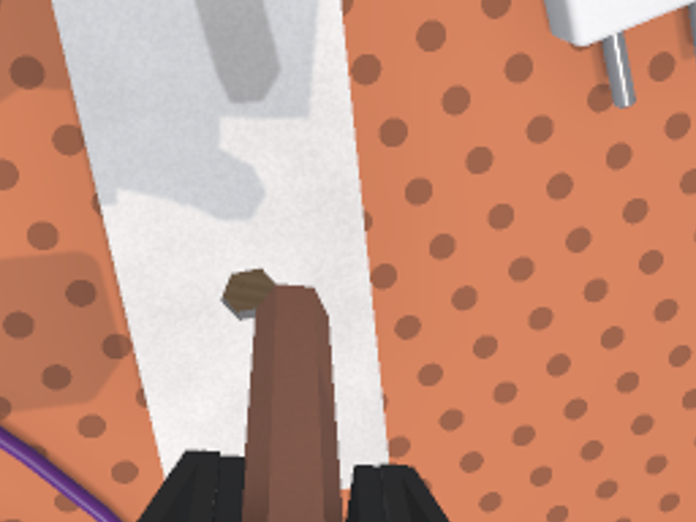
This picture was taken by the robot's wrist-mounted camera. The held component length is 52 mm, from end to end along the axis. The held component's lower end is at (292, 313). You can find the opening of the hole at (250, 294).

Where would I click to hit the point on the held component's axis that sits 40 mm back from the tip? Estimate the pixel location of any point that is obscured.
(291, 513)

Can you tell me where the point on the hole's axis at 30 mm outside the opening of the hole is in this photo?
(280, 385)

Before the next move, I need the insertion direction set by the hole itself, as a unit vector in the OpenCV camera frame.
[-0.20, -0.41, 0.89]

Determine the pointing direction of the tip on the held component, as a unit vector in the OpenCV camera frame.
[-0.02, -0.45, 0.89]

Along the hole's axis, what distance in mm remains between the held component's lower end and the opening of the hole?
30.6 mm

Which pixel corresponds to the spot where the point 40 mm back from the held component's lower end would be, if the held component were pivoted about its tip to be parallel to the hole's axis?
(367, 496)

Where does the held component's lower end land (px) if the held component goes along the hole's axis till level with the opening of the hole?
(258, 231)

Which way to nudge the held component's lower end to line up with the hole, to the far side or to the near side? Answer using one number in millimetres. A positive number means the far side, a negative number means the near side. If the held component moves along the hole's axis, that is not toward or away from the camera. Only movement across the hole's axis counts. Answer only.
10.1

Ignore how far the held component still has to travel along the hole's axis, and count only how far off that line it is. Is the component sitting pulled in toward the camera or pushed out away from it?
Pulled in toward the camera, 10.1 mm.

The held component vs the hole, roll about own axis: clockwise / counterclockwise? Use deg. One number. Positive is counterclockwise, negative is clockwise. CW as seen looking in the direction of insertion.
-13

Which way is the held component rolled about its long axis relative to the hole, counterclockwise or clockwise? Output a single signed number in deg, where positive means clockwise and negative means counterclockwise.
13

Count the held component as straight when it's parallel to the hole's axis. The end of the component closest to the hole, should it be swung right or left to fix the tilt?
It should be swung left.

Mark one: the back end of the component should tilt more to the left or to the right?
right
